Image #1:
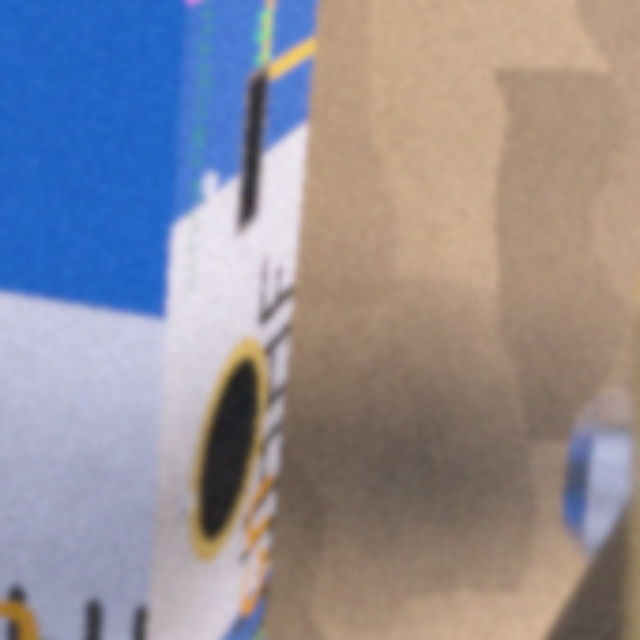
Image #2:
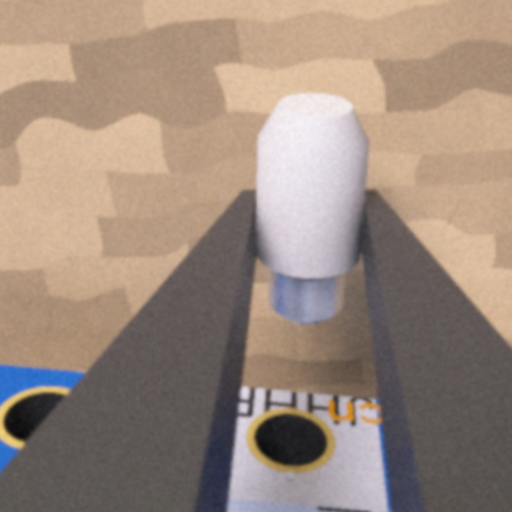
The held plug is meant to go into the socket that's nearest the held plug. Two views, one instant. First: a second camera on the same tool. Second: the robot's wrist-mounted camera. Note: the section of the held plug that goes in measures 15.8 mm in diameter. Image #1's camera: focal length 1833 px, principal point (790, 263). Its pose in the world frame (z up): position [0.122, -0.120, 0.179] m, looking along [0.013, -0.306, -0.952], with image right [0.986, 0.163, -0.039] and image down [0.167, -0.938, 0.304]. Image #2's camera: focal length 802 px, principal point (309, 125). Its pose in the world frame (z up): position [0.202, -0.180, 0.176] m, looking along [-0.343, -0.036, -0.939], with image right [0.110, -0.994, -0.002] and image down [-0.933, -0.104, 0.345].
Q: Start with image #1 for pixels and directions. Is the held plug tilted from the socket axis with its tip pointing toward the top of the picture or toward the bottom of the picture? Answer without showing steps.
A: Down

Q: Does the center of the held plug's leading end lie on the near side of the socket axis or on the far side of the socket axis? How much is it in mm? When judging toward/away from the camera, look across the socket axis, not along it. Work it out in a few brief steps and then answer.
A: Image #1: tip at (572, 473), socket at (229, 448)
Image #2: tip at (305, 309), socket at (290, 439)
Let g be the gap along the axis, d the offset away from image #1's camera, and s the offset downward in image #1
s ≈ -2.8 mm
In image #1 it looks 28.9 mm out along the axis: 0.97 g + 0.26 d = 28.9
In image #2 it looks 25.4 mm out along the axis: 0.75 g + 0.61 d - 0.25 s = 25.4
Solving: g = 28.3 mm, d = 5.8 mm
So: 5.8 mm to the far side

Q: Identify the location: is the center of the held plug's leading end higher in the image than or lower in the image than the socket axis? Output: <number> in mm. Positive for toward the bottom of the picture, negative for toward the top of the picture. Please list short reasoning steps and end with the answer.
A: Tip at (572, 473), socket at (229, 448)
Gap along the axis ≈ 28.4 mm
Pushed straight in, it lands at (253, 419)
Its miss has a component of 32.3 px toward the top of the picture
Scale that way ≈ 11.72 px/mm
Offset = 32.3 / 11.72 = 2.8 mm
So: -2.8

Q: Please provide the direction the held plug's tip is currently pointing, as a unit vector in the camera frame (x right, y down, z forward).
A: [-0.99, -0.11, 0.01]

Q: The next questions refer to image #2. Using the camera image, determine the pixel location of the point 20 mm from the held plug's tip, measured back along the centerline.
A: (309, 224)

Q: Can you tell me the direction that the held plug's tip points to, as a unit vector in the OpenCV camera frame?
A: [-0.04, 0.94, 0.35]

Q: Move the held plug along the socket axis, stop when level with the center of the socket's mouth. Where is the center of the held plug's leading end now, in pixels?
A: (291, 419)
